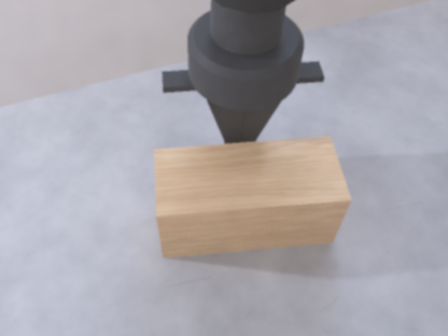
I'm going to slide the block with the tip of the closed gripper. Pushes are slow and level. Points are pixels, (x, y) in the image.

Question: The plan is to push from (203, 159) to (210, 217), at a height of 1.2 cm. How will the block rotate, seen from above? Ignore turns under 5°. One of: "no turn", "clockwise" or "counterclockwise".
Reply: counterclockwise

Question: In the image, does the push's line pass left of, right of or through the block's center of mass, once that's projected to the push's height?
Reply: Left of it

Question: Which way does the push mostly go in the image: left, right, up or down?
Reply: down
